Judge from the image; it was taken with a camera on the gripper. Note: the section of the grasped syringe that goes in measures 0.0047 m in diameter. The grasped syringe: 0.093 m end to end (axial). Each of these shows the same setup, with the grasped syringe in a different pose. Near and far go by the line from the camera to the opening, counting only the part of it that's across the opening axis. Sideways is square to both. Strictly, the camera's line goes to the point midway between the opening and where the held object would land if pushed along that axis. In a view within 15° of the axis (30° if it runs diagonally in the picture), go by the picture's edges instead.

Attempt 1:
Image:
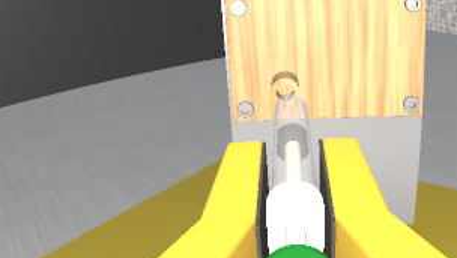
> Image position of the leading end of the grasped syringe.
(290, 98)
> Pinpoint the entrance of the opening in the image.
(285, 92)
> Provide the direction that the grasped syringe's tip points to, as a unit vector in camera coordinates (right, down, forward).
[0.02, -0.49, 0.87]

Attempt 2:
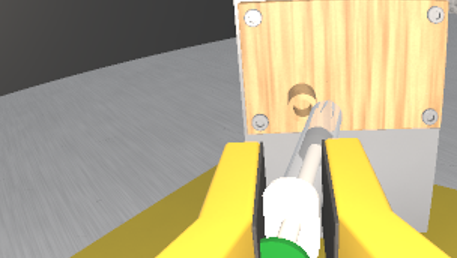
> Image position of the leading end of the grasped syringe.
(329, 104)
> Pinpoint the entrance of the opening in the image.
(302, 108)
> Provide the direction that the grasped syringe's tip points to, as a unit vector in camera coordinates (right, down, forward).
[0.21, -0.45, 0.87]

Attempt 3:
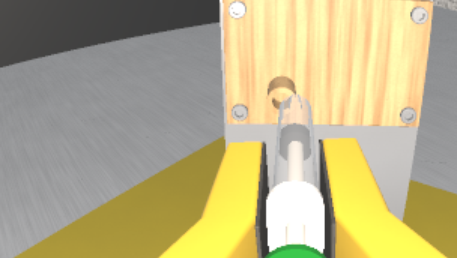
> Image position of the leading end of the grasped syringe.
(295, 98)
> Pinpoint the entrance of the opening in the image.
(281, 101)
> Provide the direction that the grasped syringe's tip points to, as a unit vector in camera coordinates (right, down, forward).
[0.04, -0.48, 0.87]

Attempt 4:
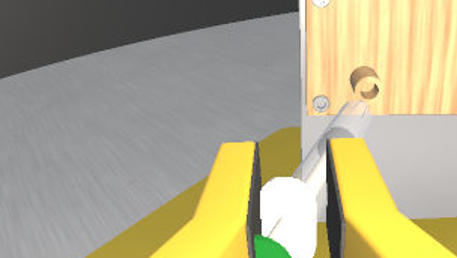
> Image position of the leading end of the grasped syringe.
(362, 104)
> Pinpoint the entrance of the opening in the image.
(369, 90)
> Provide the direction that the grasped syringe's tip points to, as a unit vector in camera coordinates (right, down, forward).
[0.36, -0.44, 0.82]
